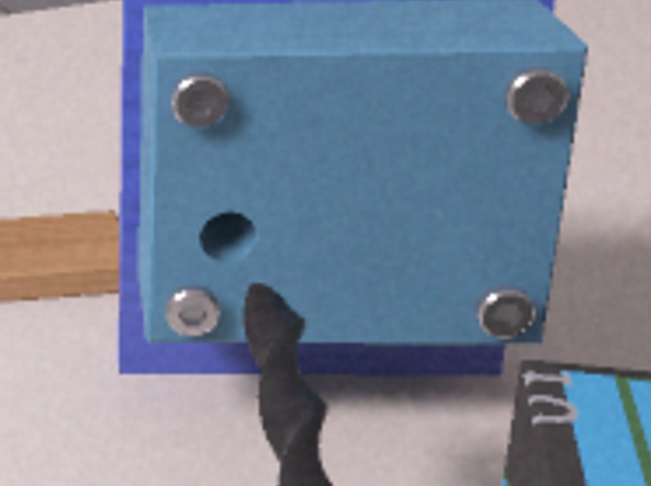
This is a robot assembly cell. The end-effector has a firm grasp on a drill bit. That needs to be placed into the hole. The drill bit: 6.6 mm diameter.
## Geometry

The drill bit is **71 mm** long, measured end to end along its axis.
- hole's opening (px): [228, 237]
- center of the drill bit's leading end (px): [270, 303]
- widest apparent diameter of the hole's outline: 57 px
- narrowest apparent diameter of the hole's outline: 49 px
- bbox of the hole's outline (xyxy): [199, 212, 256, 262]
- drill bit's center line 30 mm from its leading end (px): [304, 459]
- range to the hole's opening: 17.8 cm
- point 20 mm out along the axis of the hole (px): [249, 317]
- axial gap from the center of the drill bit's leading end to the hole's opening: 18 mm
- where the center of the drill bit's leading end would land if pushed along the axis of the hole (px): [249, 233]
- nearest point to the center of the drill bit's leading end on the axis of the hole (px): [246, 307]
